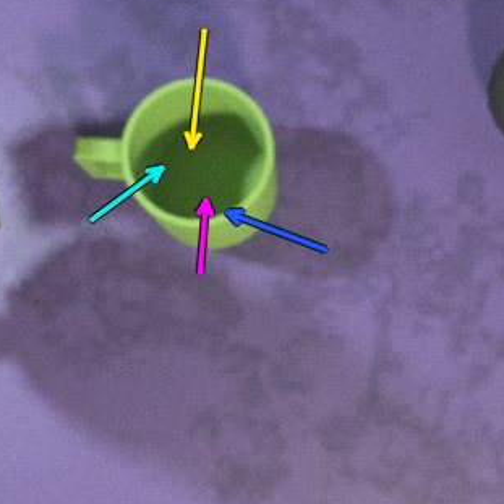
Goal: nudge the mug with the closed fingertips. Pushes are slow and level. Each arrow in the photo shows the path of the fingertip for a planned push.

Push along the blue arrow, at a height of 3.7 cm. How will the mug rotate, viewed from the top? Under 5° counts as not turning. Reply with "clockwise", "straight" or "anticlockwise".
clockwise

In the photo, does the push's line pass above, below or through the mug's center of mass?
Below it

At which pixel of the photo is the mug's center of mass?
[195, 170]

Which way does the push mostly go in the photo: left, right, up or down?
left

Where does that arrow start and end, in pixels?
From [325, 249] to [227, 212]
